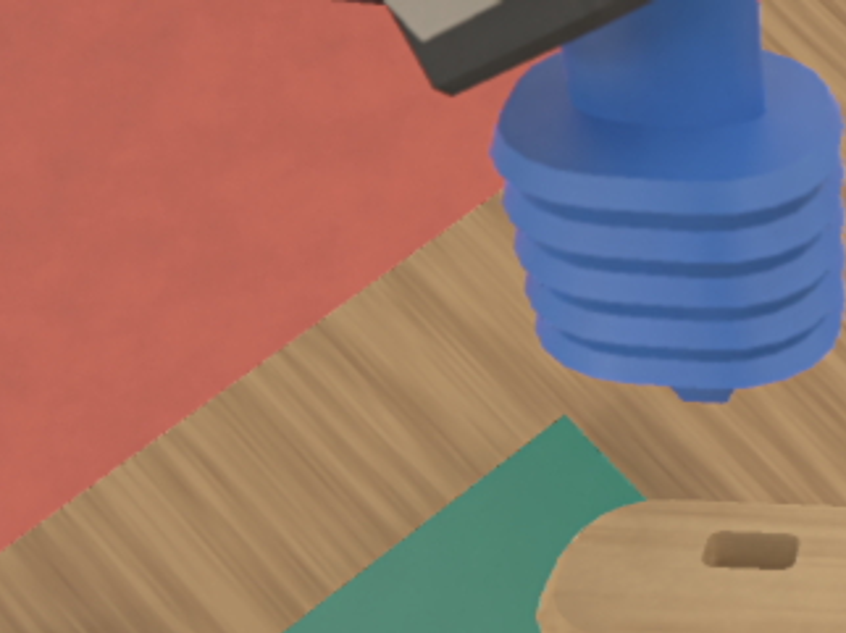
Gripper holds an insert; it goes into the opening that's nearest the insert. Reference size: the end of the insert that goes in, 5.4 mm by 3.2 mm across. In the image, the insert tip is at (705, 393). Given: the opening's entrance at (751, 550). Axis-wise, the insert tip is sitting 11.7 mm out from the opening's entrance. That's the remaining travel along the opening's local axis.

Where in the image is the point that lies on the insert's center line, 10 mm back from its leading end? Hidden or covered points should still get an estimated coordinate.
(682, 219)
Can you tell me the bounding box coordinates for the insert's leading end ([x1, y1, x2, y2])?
[678, 383, 731, 404]
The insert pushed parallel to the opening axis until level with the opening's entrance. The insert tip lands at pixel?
(730, 562)
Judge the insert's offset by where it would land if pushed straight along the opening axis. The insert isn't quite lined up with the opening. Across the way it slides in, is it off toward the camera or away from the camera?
toward
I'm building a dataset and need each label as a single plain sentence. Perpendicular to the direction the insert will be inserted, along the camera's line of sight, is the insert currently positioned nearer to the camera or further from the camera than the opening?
It is positioned nearer to the camera.
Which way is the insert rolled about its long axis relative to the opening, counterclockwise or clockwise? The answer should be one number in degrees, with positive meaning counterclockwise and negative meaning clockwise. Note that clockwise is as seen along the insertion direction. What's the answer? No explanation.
2
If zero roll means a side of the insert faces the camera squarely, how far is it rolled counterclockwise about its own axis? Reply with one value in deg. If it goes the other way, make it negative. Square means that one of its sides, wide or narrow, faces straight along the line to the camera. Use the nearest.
-13
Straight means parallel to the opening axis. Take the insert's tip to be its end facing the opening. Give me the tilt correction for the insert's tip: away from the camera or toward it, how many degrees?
Toward the camera, 7°
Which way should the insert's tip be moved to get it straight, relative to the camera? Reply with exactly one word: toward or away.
toward
